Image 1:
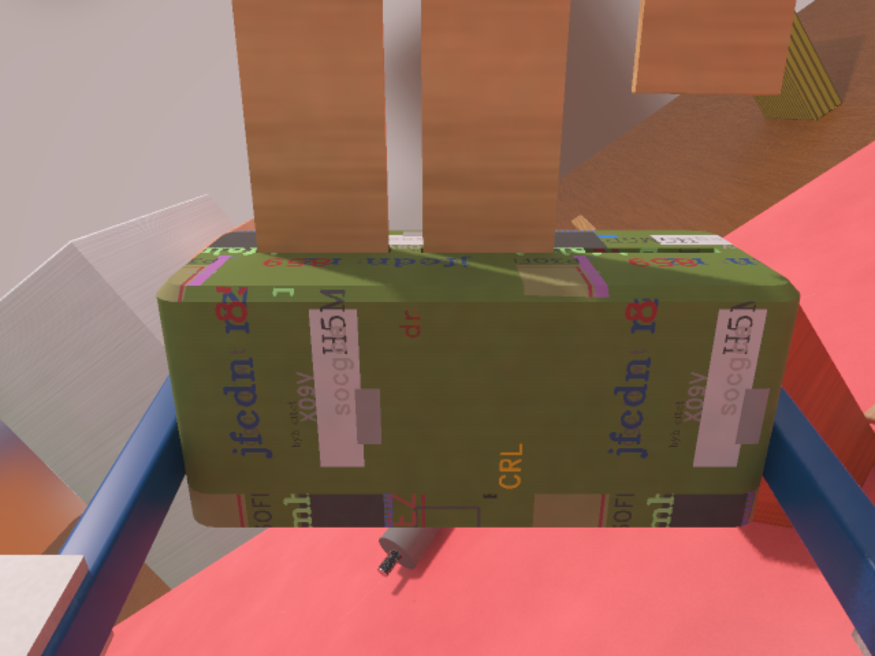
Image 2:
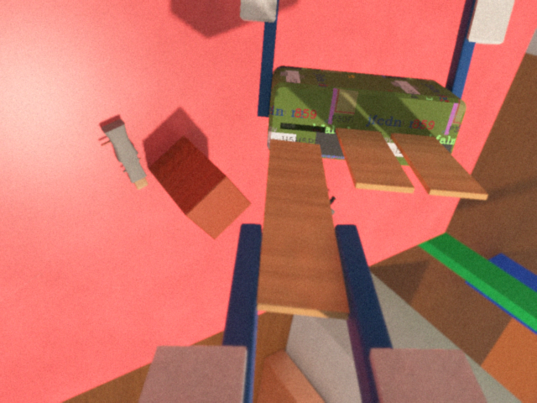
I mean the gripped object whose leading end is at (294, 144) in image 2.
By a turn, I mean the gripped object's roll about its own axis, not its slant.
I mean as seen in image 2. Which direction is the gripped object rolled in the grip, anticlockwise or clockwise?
clockwise
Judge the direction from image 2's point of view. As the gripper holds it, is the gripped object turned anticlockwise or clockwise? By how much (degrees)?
6.8° clockwise
